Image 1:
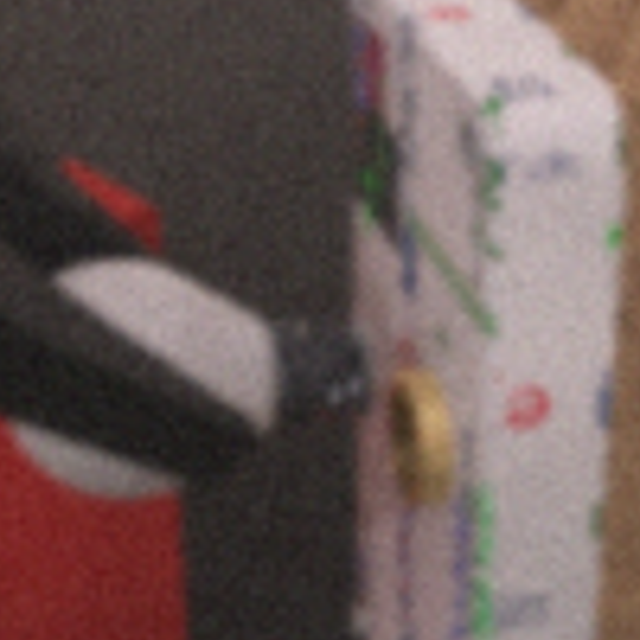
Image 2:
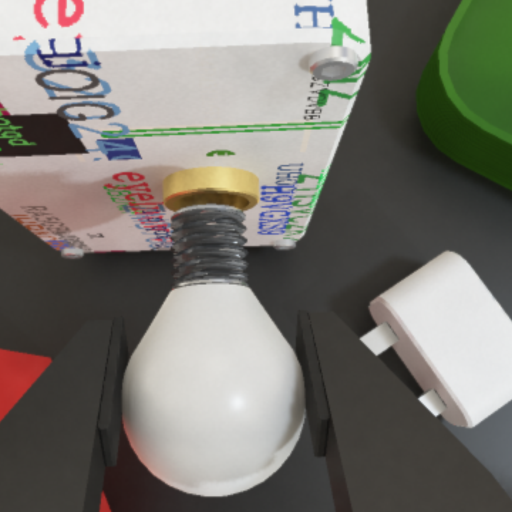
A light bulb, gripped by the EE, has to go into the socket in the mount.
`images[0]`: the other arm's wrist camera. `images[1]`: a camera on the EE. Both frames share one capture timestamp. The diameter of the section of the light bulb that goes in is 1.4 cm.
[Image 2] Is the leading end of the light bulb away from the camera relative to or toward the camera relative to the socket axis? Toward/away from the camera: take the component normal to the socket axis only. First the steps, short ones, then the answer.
Image 2: leading end at x=208, y=215, socket at x=211, y=204
Image 1: leading end at x=364, y=366, socket at x=403, y=440
Let g be the gap along the axis, d the offset away from image 2's camera, and s the offset to the right in image 2
s ≈ -0.7 mm
In image 2 it looks 2.0 mm out along the axis: 0.96 g + 0.27 d = 2.0
In image 1 it looks -10.6 mm across the axis (down is positive): 0.86 d + 0.52 s = -10.6
Solving: g = 5.4 mm, d = -11.9 mm
=> toward
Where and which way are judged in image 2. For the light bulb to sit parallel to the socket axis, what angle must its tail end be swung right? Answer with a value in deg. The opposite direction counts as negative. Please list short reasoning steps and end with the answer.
Leading end at x=208, y=215
30 mm back along its center line: x=213, y=385
If it were straight, that would be at x=213, y=385
The difference has a component of 0.2 px right
At about 5.91 px/mm, that's 0.2 / 5.91 = 0.0 mm
Its tail end leans asin(0.0 / 30) = 0° that way
=> 0
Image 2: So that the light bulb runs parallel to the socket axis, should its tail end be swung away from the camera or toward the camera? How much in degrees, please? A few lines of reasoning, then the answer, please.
If it were straight, the light bulb would be seen about 75° from end-on
It's seen about 73° from end-on
Its tail end leans 75 - 73 = 2° toward the camera, so its leading end points away from the camera
=> away, 2°
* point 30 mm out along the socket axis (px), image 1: x=187, y=463
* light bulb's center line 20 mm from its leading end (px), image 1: x=217, y=375
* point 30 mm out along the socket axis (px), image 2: x=216, y=356
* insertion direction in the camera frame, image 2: [-0.04, -0.97, 0.23]
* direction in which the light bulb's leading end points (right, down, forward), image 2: [-0.04, -0.96, 0.27]
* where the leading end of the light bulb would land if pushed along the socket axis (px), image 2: x=207, y=186
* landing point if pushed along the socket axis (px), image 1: x=403, y=363
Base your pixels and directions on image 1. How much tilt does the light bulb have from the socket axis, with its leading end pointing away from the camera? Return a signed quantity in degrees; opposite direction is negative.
+1
